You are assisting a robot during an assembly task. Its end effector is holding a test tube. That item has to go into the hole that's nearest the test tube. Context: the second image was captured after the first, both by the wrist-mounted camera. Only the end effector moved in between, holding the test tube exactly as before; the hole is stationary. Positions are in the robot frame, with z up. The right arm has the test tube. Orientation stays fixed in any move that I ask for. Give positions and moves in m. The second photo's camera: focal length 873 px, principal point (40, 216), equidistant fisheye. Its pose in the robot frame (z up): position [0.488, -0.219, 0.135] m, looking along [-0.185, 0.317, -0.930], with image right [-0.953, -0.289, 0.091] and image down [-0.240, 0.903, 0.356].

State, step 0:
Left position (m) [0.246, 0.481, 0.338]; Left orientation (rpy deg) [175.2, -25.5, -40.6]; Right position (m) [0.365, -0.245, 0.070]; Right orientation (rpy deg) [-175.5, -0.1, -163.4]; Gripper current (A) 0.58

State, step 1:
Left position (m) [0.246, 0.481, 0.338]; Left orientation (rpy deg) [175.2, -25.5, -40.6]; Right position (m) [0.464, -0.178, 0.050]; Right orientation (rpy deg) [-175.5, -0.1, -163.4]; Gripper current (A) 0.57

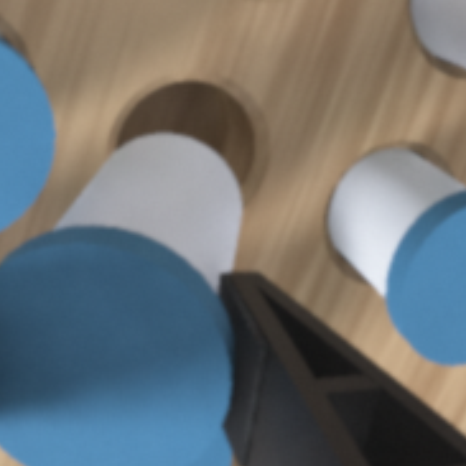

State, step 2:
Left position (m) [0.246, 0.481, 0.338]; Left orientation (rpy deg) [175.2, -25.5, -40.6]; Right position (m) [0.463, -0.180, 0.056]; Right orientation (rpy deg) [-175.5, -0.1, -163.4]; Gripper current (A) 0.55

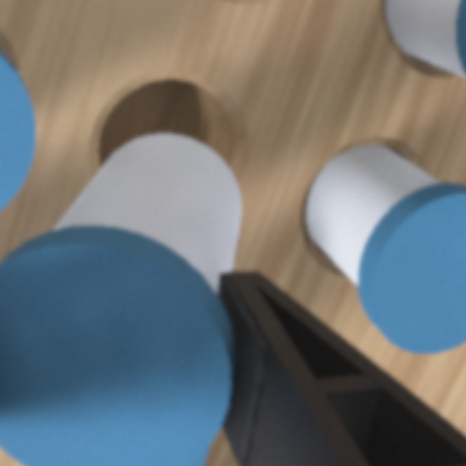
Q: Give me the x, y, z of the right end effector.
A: [0.463, -0.180, 0.056]
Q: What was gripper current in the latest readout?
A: 0.55 A
